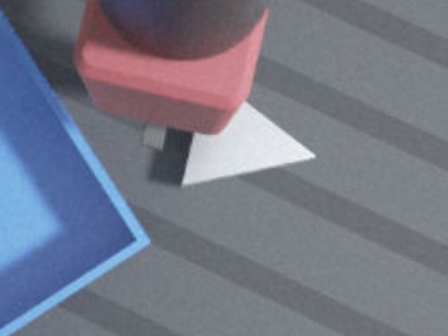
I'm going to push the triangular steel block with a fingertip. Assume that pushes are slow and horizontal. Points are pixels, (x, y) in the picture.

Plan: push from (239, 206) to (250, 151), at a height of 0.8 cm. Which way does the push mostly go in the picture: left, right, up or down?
up

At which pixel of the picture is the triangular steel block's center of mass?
(233, 140)

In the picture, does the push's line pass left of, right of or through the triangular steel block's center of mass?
Right of it

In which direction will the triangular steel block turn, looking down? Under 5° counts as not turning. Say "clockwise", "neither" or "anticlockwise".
anticlockwise
